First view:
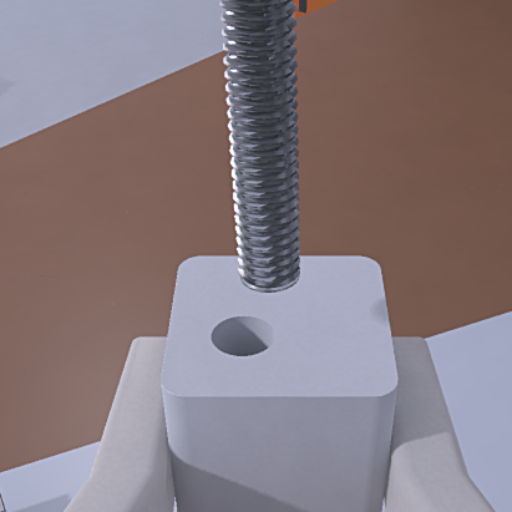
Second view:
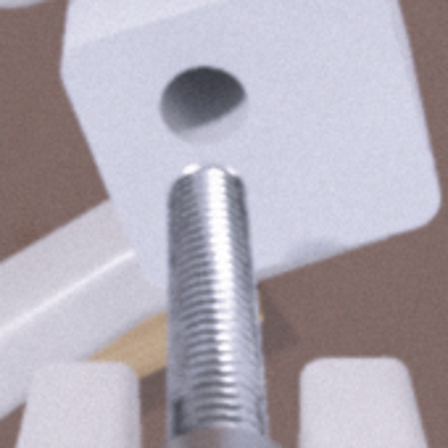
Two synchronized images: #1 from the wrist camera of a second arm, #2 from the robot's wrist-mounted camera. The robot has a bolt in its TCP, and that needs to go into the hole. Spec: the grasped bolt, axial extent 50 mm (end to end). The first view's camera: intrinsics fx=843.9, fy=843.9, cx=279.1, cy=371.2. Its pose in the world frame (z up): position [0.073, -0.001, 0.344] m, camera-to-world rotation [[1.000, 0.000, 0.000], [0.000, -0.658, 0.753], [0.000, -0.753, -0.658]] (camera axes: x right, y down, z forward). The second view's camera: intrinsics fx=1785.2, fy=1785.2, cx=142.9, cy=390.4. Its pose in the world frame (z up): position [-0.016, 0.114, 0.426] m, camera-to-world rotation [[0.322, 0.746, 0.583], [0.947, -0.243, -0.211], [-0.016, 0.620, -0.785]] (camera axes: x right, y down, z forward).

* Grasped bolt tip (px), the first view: (270, 277)
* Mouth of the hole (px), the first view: (243, 335)
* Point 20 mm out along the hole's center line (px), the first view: (238, 207)
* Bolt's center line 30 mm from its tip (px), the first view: (259, 39)
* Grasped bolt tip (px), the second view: (207, 196)
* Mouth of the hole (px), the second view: (204, 106)
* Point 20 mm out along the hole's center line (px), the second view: (206, 216)
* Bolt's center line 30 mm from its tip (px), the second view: (215, 381)
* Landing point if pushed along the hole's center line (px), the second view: (206, 140)
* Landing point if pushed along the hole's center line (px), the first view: (270, 340)

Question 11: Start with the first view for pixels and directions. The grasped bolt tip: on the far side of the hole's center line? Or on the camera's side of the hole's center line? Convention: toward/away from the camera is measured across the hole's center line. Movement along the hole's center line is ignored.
Camera's side

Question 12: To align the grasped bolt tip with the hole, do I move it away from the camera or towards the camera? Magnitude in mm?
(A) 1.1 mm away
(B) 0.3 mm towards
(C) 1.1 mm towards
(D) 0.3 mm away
A

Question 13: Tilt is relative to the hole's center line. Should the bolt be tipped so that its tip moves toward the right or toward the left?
Its tip should move toward the left.

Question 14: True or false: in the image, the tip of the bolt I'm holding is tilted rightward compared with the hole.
True

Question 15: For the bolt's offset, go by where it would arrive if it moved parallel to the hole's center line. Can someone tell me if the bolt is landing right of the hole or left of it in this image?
It's landing right of it.

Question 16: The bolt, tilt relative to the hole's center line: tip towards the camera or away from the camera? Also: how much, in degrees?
Towards, 1°

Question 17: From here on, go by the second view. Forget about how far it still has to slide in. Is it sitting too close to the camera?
No

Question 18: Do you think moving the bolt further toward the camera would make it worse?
No
